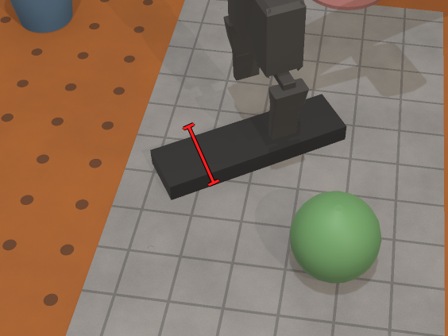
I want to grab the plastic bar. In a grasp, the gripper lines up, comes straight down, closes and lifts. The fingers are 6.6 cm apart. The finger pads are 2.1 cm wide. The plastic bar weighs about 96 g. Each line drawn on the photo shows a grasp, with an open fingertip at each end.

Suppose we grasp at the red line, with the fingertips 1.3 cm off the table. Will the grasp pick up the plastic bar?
Yes
